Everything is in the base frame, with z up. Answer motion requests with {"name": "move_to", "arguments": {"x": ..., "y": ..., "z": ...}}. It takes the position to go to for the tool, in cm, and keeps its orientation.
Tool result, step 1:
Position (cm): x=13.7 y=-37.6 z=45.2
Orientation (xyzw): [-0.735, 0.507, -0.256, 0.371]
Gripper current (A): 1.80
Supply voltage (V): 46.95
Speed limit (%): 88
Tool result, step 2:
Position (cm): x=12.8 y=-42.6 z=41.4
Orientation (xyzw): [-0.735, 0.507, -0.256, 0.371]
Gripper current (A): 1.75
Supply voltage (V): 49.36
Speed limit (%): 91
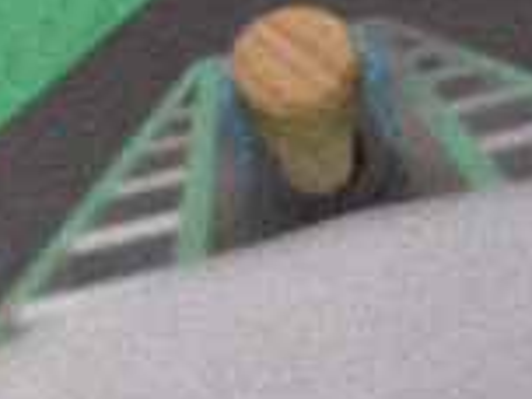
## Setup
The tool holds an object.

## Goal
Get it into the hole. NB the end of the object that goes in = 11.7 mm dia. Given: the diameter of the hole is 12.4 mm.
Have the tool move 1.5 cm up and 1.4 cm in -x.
{"name": "move_to", "arguments": {"x": 11.4, "y": -42.6, "z": 42.9}}
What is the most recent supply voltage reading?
49.36 V
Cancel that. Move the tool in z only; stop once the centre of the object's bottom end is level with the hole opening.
{"name": "move_to", "arguments": {"x": 12.8, "y": -42.6, "z": 41.2}}
